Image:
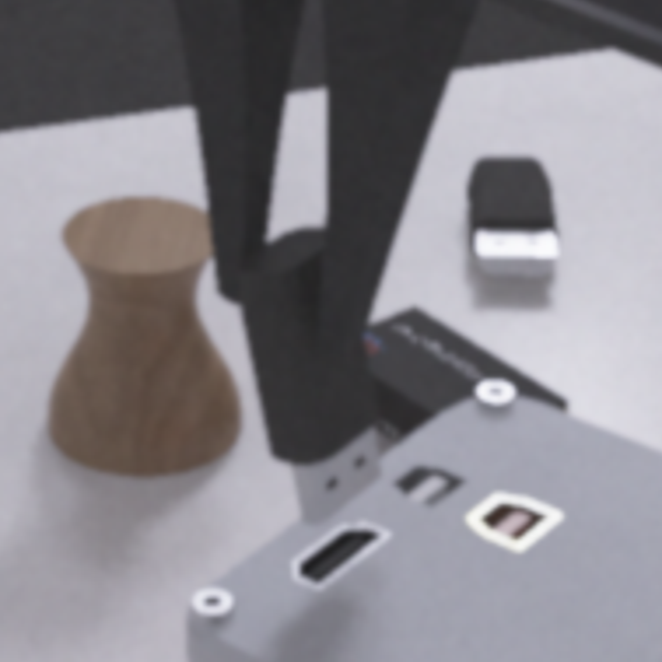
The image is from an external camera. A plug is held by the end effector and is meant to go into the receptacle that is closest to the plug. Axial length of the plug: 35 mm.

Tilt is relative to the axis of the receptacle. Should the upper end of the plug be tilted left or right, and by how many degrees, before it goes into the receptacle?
Right, 11 degrees
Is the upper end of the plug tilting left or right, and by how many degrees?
Left, 11 degrees
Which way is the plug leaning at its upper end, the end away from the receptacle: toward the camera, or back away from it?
Back away from it
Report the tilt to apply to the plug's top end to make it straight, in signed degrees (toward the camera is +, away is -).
+7°
